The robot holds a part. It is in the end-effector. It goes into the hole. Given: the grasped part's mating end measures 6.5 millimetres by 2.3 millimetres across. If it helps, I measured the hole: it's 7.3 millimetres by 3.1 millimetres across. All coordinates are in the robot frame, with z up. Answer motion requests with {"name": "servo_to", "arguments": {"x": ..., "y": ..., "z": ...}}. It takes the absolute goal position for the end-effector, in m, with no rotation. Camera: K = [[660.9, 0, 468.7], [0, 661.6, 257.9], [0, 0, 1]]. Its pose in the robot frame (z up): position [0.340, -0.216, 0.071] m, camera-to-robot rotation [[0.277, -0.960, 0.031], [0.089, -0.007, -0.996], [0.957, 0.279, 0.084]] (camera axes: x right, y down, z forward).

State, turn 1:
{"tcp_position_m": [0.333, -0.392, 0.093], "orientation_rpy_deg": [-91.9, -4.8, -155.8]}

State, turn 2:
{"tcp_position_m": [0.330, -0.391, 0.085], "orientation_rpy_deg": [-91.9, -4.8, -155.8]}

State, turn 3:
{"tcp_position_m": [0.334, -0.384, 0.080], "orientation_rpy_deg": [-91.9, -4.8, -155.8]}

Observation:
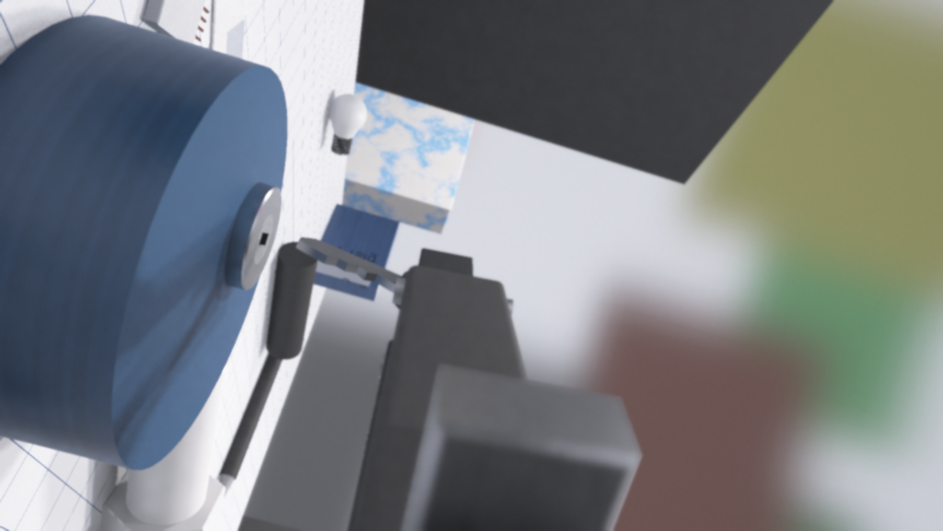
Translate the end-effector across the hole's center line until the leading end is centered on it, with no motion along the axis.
{"name": "servo_to", "arguments": {"x": 0.332, "y": -0.382, "z": 0.080}}
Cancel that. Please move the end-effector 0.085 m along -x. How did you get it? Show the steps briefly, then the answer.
Now at [0.334, -0.384, 0.080]
Move by [-0.085, 0.000, 0.000]
x: 0.334 - 0.085 = 0.249
y: -0.384 + 0.000 = -0.384
z: 0.080 + 0.000 = 0.080
Answer: {"name": "servo_to", "arguments": {"x": 0.249, "y": -0.384, "z": 0.080}}
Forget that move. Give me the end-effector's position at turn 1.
[0.333, -0.392, 0.093]
